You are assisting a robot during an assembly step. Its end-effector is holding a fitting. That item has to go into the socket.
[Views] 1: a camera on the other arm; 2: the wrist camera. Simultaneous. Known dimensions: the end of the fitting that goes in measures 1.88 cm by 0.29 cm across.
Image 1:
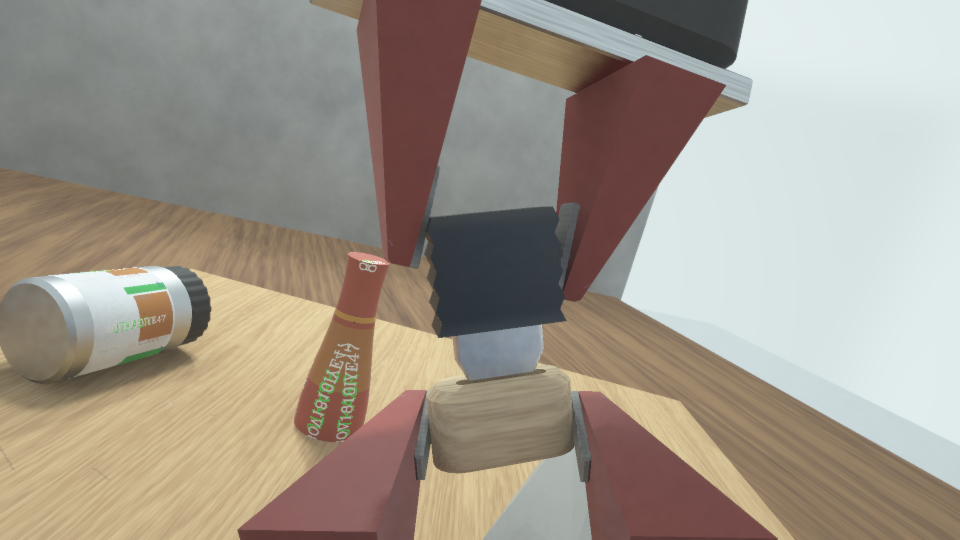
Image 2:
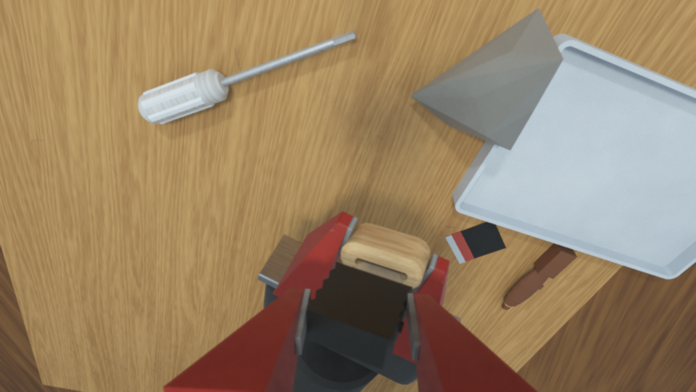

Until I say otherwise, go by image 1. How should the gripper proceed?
It's lined up and straight, so slide it straight in.
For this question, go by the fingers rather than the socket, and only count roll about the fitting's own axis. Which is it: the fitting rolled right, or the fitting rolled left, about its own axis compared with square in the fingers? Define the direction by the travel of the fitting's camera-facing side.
Left
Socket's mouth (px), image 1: (501, 376)
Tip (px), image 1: (501, 374)
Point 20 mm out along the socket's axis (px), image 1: (493, 281)
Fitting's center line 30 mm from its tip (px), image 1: (488, 230)
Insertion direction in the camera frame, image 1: [0.09, 0.99, 0.12]
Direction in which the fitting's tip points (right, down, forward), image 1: [0.09, 0.99, 0.12]
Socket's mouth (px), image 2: (380, 269)
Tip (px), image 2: (380, 270)
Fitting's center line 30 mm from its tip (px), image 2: (349, 330)
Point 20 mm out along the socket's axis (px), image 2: (361, 306)
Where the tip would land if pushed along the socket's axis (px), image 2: (380, 269)
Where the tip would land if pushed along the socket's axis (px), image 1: (501, 376)
